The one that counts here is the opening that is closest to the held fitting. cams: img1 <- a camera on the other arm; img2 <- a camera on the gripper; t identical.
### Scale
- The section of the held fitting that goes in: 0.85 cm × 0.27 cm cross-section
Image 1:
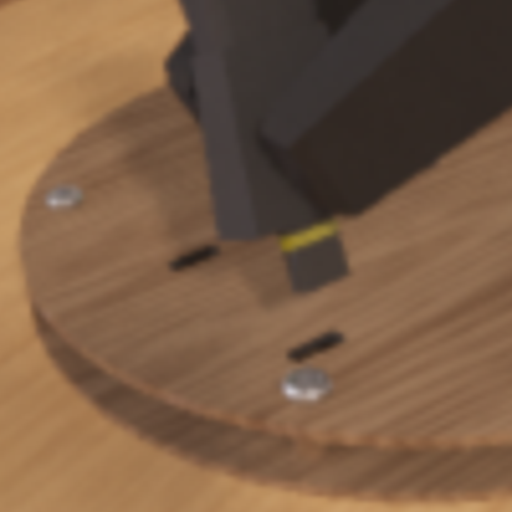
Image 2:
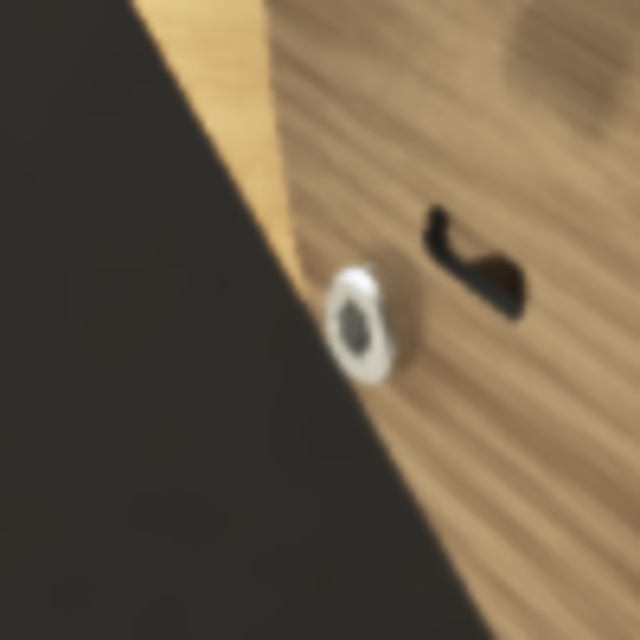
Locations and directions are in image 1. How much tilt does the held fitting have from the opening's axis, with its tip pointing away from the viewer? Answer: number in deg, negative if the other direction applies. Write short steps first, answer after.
If it were straight, the held fitting would be seen about 58° from end-on
It's seen about 78° from end-on
Its rear end leans 78 - 58 = 20° away from the viewer, so its tip points toward the viewer
Final answer: -20

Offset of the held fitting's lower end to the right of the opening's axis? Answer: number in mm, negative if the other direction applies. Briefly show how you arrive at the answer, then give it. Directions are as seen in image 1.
Tip at (322, 285), opening at (316, 346)
Gap along the axis ≈ 12.5 mm
Pushed straight in, it lands at (325, 361)
Its miss has a component of 9.0 px to the right
Scale that way ≈ 7.17 px/mm
Offset = 9.0 / 7.17 = 1.3 mm
Final answer: +1.3

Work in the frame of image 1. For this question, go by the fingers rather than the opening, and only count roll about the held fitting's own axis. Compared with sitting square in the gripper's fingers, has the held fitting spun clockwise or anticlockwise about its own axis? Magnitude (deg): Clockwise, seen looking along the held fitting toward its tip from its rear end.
anticlockwise, 1°

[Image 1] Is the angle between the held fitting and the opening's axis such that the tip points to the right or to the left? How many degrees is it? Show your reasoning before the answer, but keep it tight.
Tip at (322, 285)
30 mm back along its center line: (265, 64)
If it were straight, that would be at (315, 74)
The difference has a component of 51.2 px to the left
At about 8.06 px/mm, that's 51.2 / 8.06 = 6.4 mm
Its rear end leans asin(6.4 / 30) = 12° that way, so its tip points to the right
Final answer: right, 12°

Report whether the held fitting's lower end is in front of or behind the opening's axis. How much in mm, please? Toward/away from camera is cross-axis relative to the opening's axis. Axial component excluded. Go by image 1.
in front, 3.7 mm
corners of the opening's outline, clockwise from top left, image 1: (282, 353), (334, 328), (349, 339), (297, 364)
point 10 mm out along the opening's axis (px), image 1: (313, 286)
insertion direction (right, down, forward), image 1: [-0.01, 0.82, 0.57]
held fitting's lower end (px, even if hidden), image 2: (263, 355)
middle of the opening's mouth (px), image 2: (474, 263)
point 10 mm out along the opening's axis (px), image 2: (322, 295)
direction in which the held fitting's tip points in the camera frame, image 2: [0.78, 0.23, 0.59]
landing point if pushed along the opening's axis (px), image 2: (452, 312)

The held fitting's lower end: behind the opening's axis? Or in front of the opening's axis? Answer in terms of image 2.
behind
